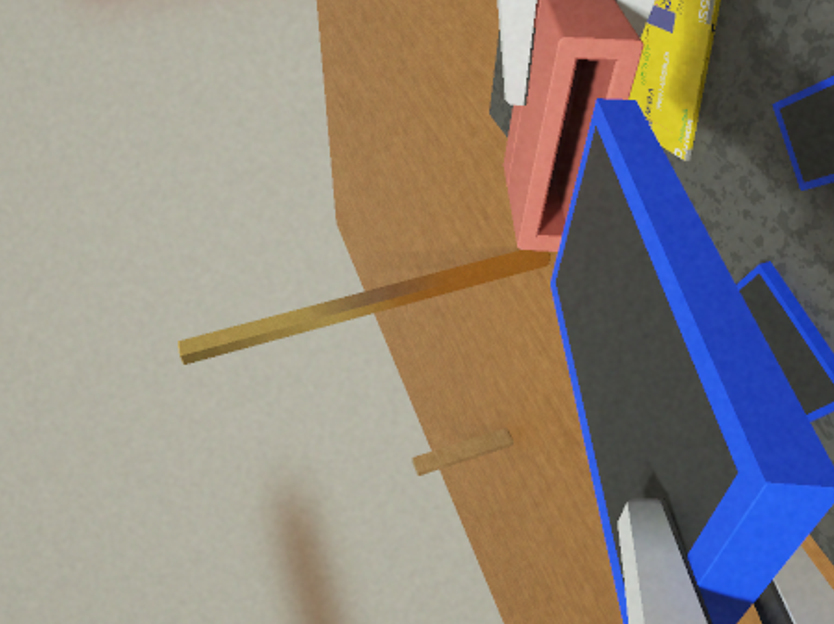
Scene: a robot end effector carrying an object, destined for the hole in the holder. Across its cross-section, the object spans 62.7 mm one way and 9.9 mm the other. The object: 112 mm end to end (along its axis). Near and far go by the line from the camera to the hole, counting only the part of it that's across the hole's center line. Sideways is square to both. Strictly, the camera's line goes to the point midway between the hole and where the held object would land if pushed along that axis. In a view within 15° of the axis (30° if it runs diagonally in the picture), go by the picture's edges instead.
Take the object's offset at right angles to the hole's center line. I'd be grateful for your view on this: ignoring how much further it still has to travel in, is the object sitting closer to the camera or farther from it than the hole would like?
closer

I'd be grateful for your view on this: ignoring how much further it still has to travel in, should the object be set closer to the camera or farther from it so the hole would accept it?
farther

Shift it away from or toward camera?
Away
